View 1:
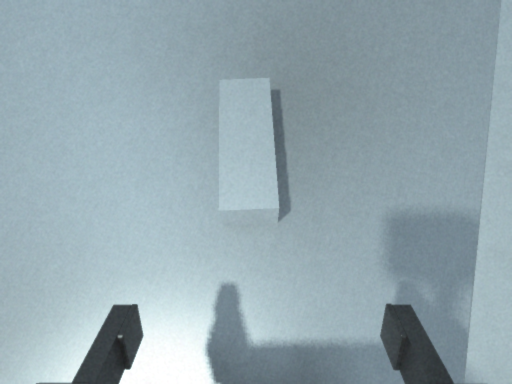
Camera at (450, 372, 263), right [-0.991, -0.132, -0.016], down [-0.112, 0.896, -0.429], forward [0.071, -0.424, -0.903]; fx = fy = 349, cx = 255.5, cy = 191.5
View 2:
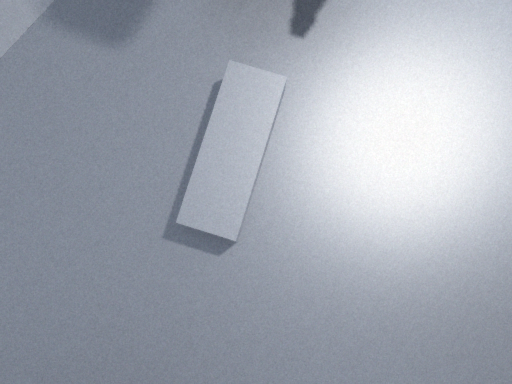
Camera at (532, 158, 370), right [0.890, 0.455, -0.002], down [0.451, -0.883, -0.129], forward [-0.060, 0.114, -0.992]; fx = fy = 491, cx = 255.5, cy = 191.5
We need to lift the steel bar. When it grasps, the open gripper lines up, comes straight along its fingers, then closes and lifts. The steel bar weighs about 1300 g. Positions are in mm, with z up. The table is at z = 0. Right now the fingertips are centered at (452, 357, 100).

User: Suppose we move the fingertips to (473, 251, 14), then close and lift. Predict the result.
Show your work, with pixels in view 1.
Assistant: Open fingertips: (185, 186) and (318, 186)
Their height above the table: 14 mm
Way in: clear.
The fingers overlap it by 32 mm from their tips.
Width at the pads: 44 mm
Once gripped, the pads press on it head-on.
Weight: about 1300 g
Center of mass: (247, 148)
That's more twist than the pads can resist.
Answer: It swings in the fingers, since they grip too far from its center of mass.
